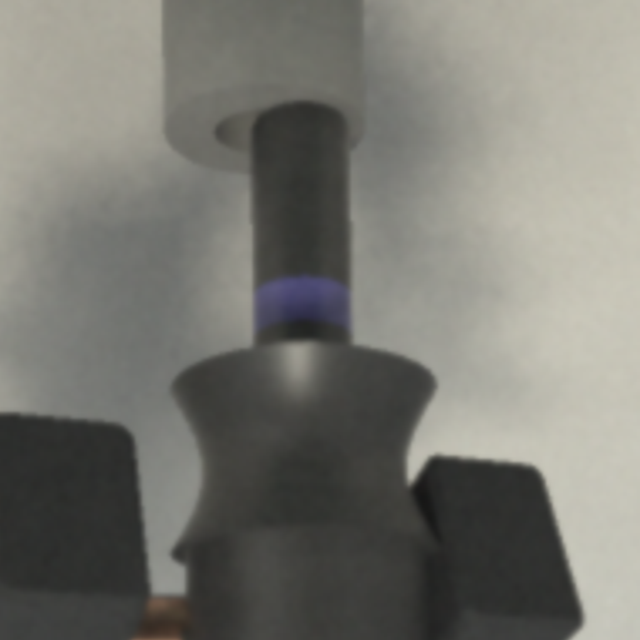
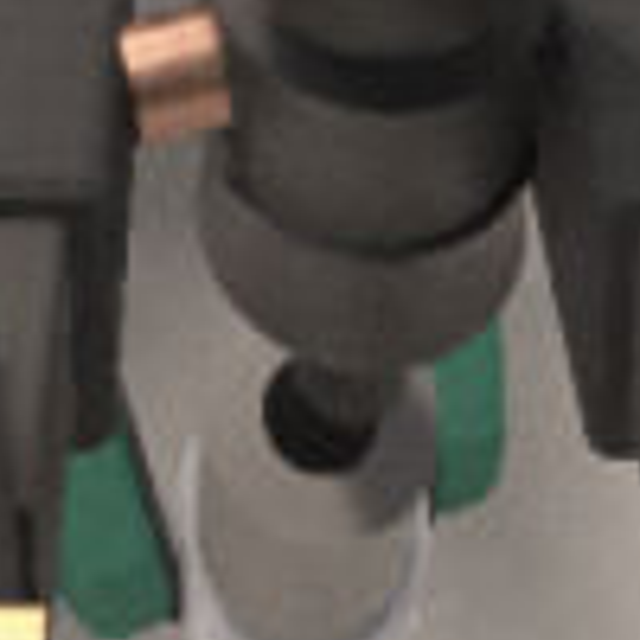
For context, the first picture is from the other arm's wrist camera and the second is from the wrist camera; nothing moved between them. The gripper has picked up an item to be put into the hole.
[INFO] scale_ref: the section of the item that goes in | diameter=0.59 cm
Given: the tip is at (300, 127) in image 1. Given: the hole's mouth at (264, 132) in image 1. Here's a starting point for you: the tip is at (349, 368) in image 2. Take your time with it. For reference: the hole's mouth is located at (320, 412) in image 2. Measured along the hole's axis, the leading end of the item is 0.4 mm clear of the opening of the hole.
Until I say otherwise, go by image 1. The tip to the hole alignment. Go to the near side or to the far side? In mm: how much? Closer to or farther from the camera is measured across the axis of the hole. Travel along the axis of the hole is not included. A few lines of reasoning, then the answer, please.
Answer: Image 1: tip at (300, 127), hole at (264, 132)
Image 2: tip at (349, 368), hole at (320, 412)
Let g be the gap along the axis, d the offset away from image 1's camera, and s the offset to the right in image 1
s ≈ 2.2 mm
In image 1 it looks -0.2 mm out along the axis: 0.91 g + 0.41 d - 0.01 s = -0.2
In image 2 it looks 2.4 mm out along the axis: 0.33 g - 0.79 d + 0.52 s = 2.4
Solving: g = 0.4 mm, d = -1.4 mm
So: Far side, 1.4 mm
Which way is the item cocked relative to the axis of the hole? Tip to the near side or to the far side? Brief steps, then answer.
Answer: If it were straight, the item would be seen about 66° from end-on
It's seen about 60° from end-on
Its rear end leans 66 - 60 = 6° to the near side, so its tip points to the far side
So: Far side
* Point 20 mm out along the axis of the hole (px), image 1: (269, 457)
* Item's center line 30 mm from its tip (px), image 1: (305, 618)
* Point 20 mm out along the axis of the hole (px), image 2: (350, 251)
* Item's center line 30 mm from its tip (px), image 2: (373, 39)
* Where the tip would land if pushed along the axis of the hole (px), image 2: (348, 370)
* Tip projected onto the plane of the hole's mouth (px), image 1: (300, 121)
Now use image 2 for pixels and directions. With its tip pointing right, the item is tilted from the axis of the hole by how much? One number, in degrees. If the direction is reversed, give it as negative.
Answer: 3
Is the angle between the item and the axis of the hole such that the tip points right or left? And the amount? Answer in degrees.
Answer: Right, 3°
